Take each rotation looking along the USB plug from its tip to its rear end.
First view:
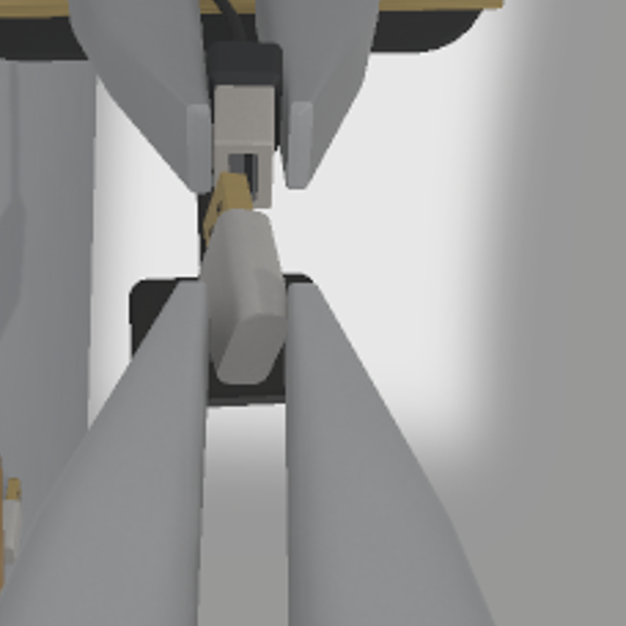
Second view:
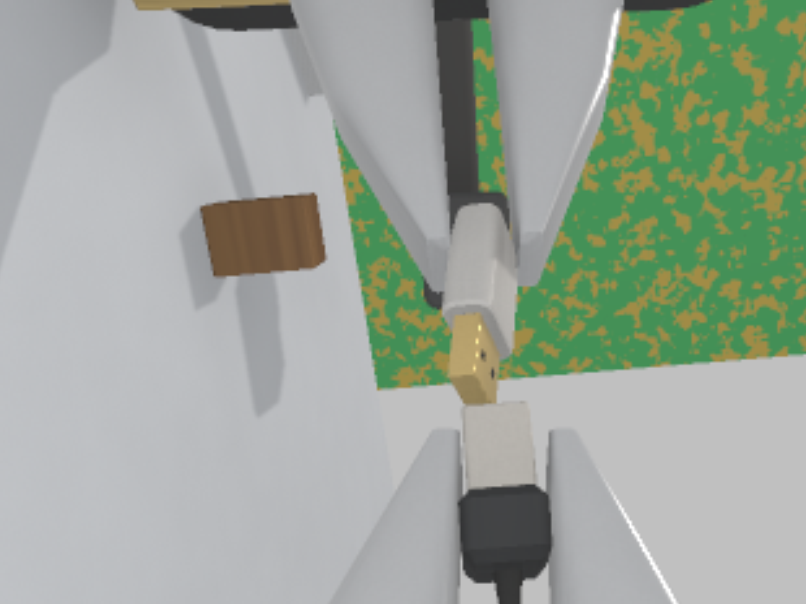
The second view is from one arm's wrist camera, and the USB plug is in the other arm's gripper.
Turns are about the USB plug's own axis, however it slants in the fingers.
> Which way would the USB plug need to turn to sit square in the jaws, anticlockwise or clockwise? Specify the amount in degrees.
16.1° clockwise
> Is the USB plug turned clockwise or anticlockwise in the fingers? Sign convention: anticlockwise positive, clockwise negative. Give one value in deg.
16.1
